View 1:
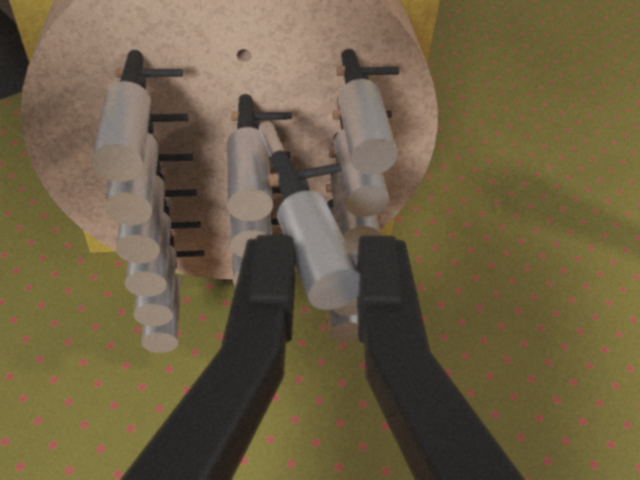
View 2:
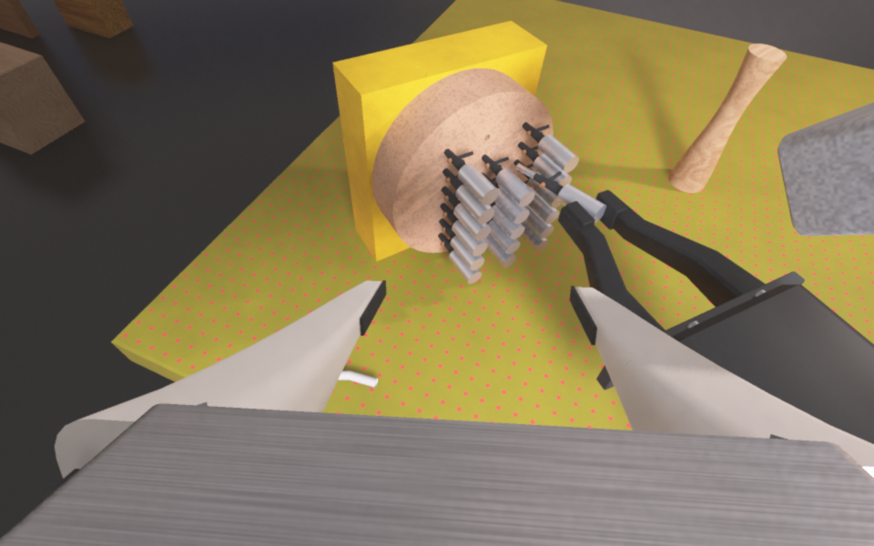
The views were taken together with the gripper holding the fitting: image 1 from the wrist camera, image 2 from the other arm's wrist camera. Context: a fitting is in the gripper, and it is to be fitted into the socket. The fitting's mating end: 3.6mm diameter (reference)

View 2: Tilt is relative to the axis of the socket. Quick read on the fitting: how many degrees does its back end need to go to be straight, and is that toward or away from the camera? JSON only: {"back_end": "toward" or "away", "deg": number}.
{"back_end": "toward", "deg": 4.3}
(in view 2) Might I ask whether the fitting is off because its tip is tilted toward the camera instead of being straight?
Yes
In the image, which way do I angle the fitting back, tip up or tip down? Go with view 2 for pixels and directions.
Tip up
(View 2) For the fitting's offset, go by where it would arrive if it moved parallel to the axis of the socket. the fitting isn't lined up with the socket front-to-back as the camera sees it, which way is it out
back, away from the camera
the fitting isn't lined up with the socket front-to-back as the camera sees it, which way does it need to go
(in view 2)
forward, toward the camera
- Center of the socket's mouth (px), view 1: (243, 55)
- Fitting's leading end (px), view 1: (265, 127)
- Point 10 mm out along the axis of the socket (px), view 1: (244, 76)
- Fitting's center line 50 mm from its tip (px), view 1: (328, 271)
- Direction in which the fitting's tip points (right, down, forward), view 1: [-0.29, -0.66, 0.69]
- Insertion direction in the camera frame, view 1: [-0.11, -0.74, 0.67]
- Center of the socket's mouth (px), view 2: (487, 137)
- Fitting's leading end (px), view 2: (518, 166)
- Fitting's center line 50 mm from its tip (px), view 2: (591, 209)
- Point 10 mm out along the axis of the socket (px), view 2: (497, 147)
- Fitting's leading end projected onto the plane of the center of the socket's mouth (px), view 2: (492, 142)
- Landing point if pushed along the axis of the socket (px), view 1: (261, 70)
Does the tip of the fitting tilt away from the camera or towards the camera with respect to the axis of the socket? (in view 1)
Away
